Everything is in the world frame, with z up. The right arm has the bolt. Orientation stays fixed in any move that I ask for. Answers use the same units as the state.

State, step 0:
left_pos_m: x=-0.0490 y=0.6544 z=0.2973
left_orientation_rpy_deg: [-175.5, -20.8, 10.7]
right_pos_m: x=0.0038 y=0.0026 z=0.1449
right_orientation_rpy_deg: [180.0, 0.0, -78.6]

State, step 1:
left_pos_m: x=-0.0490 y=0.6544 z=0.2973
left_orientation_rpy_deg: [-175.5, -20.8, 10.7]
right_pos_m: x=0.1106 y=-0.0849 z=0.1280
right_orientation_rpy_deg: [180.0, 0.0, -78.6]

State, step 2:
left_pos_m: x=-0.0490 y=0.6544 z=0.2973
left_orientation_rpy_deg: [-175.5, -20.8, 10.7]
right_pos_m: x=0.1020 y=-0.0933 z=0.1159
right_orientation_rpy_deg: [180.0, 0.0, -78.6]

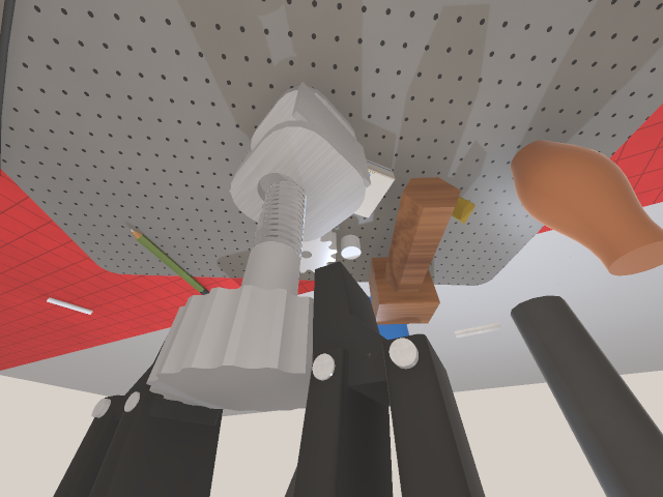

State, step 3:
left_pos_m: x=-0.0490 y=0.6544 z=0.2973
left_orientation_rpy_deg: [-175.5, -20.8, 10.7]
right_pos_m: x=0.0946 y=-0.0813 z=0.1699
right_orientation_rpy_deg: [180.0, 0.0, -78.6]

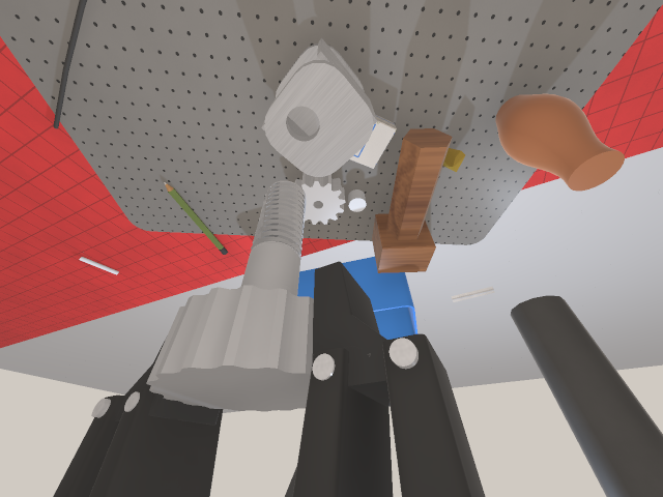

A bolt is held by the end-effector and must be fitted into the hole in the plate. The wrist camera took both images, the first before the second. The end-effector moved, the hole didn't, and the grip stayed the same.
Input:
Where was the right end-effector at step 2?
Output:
x=0.1020 y=-0.0933 z=0.1159

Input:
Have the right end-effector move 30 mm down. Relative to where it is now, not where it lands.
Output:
x=0.0000 y=0.0000 z=-0.0300

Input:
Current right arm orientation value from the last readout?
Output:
[180.0, 0.0, -78.6]
